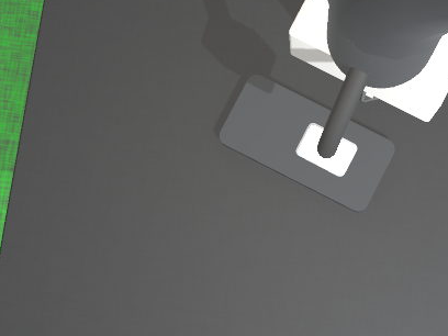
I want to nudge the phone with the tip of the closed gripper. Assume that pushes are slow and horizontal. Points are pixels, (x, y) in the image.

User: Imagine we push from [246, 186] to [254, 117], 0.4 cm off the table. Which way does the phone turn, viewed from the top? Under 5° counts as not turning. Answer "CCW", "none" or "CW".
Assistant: CW
